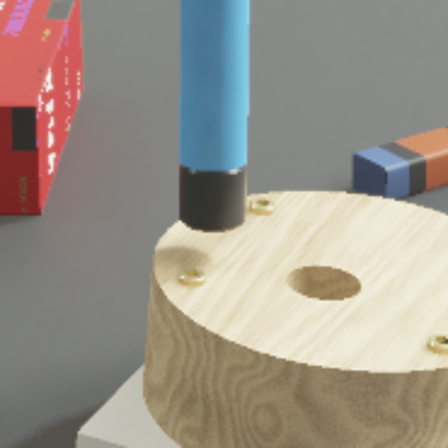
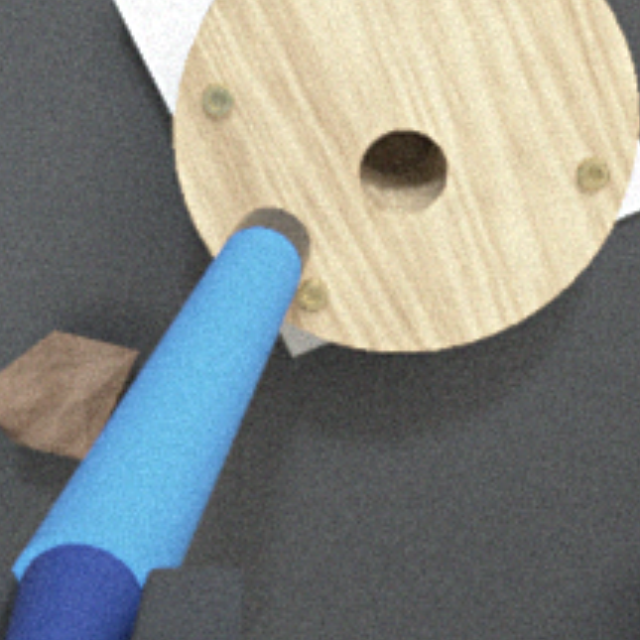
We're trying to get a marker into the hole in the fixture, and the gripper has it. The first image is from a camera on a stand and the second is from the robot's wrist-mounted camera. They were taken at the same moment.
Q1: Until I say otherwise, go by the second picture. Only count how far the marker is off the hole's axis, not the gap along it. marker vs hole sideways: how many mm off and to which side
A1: 25.9 mm, left
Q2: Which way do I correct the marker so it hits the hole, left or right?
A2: right
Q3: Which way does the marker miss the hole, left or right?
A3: left
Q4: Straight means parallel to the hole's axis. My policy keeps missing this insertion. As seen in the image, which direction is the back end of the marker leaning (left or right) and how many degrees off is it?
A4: Left, 8 degrees
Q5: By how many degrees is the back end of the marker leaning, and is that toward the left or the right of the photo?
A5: 8°, toward the left.
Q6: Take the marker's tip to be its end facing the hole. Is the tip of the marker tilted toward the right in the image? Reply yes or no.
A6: yes
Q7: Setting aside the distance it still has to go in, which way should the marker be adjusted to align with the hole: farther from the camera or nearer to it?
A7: Nearer
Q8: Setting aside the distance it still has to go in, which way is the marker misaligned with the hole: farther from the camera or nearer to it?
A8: Farther
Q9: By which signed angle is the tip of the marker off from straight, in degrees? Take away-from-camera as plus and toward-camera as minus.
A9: +2°
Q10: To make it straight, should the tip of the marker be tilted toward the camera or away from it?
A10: The tip should be tilted 2° toward the camera.
